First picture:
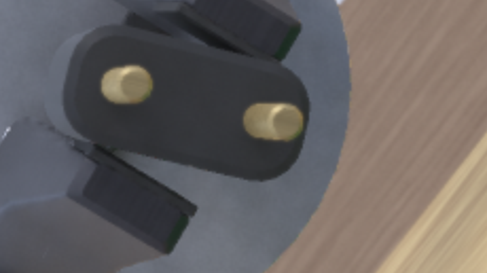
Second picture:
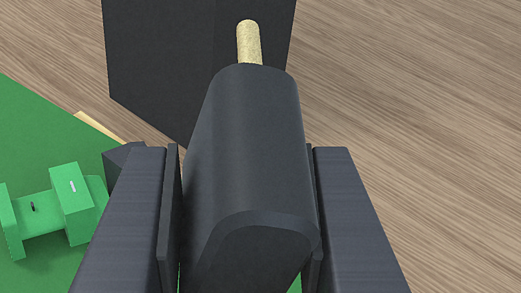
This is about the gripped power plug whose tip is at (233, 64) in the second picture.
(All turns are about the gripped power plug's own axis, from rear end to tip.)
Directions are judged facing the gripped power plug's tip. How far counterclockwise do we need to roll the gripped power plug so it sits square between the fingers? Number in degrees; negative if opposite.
-17

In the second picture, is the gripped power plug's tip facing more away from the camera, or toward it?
Away

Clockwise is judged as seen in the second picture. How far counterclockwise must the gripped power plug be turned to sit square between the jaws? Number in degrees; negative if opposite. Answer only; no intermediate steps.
+17

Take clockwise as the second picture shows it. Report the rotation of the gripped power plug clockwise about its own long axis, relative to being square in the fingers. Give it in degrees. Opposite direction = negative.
+17
